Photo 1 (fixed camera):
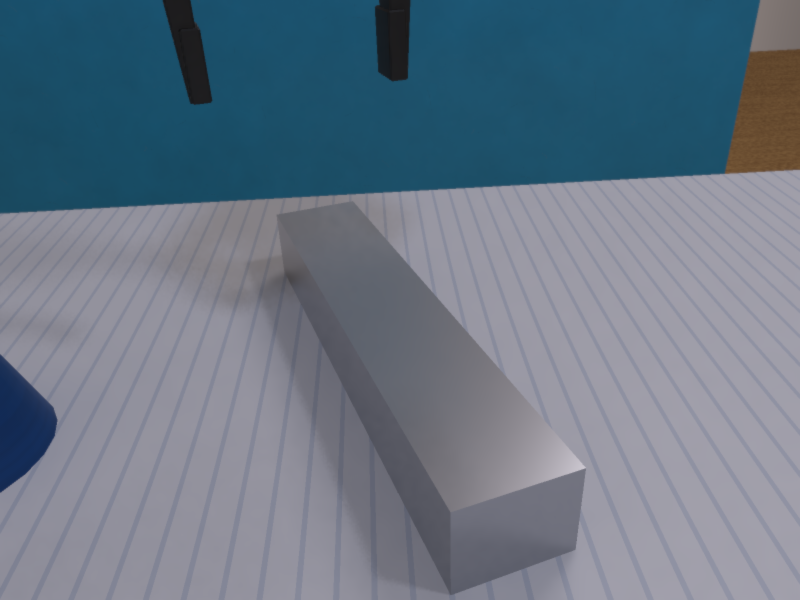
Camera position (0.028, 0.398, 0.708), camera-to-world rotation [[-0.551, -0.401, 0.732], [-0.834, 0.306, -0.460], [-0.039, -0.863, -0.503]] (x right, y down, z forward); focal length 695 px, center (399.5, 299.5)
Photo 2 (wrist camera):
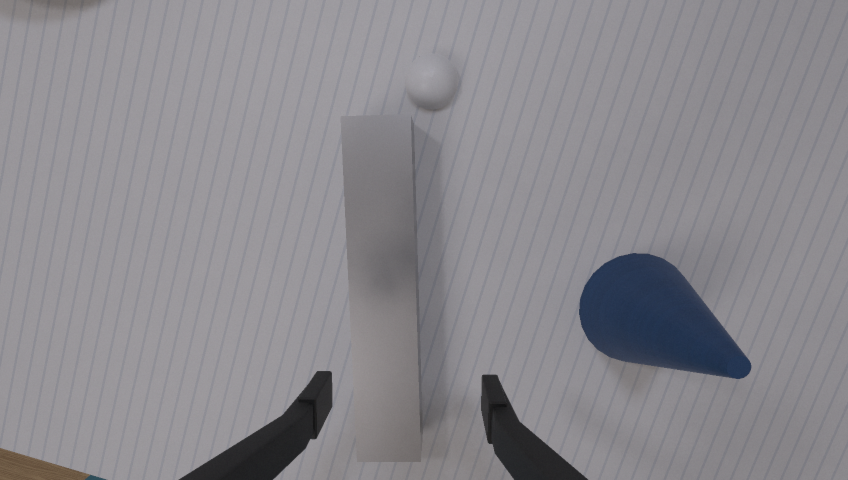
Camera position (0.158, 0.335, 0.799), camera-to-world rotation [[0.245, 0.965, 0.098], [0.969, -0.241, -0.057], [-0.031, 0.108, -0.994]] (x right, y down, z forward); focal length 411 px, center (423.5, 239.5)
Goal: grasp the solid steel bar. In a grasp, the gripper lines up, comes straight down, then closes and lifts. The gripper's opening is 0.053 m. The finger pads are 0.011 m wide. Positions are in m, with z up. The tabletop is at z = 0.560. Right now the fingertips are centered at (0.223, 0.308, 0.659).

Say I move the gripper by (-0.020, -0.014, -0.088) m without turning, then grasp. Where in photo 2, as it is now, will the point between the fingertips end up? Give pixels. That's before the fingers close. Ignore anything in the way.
(385, 289)

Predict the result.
It's held firmly, and lifts cleanly.

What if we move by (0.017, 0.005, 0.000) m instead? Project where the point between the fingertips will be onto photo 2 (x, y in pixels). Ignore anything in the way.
(431, 432)

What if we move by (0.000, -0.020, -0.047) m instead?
(373, 352)
